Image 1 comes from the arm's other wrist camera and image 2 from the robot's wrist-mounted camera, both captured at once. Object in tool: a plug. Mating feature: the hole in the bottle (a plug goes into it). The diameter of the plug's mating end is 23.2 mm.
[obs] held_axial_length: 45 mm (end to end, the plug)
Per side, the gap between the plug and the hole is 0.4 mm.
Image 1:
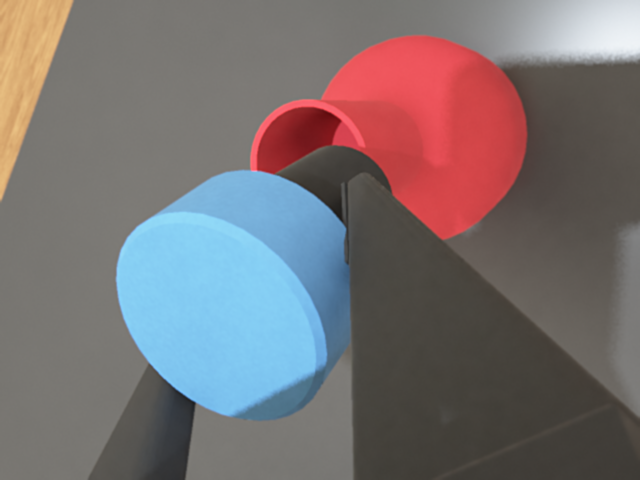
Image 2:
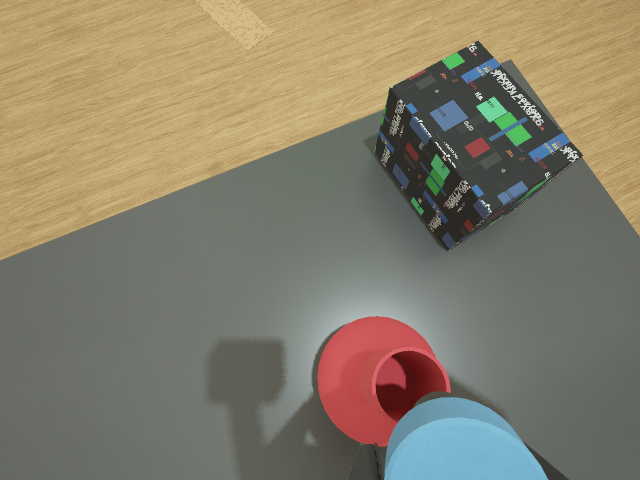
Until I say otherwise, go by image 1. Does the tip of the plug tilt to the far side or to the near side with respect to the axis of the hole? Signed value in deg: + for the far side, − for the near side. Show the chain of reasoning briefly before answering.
Tip at (343, 195)
30 mm back along its center line: (265, 273)
If it were straight, that would be at (269, 222)
The difference has a component of 22.1 px to the far side
At about 5.9 px/mm, that's 22.1 / 5.9 = 3.7 mm
Its tail end leans asin(3.7 / 30) = 7° that way, so its tip points to the near side
Answer: -7

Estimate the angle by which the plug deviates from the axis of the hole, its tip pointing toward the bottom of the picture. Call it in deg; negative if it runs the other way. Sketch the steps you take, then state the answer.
Tip at (343, 195)
30 mm back along its center line: (265, 273)
If it were straight, that would be at (269, 222)
The difference has a component of 48.7 px toward the bottom of the picture
At about 6.75 px/mm, that's 48.7 / 6.75 = 7.2 mm
Its tail end leans asin(7.2 / 30) = 14° that way, so its tip points toward the top of the picture
Answer: -14

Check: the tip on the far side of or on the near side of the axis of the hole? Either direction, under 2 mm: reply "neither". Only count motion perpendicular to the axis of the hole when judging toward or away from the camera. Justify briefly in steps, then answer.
Image 1: tip at (343, 195), hole at (307, 165)
Image 2: tip at (443, 424), hole at (411, 387)
Let g be the gap along the axis, d the offset away from image 1's camera, and s the offset downward in image 1
s ≈ 7.6 mm
In image 1 it looks -5.3 mm out along the axis: 0.41 g + 0.91 d - 0.06 s = -5.3
In image 2 it looks 11.3 mm out along the axis: 0.21 g - 0.98 d - 0.04 s = 11.3
Solving: g = 9.8 mm, d = -9.7 mm
Answer: Near side
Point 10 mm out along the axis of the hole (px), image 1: (286, 170)
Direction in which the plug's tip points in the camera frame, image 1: [0.42, -0.44, 0.79]
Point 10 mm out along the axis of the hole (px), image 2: (417, 389)
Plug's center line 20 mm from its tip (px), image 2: (451, 452)
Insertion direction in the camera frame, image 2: [0.01, 0.30, 0.95]
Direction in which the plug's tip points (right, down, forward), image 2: [0.20, 0.10, 0.97]
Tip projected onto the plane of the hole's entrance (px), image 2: (434, 420)
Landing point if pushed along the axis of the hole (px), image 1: (360, 189)

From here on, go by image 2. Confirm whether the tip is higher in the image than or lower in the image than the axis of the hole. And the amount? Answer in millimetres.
10.1 mm lower

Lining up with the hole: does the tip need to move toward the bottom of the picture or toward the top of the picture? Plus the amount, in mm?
10.1 mm up
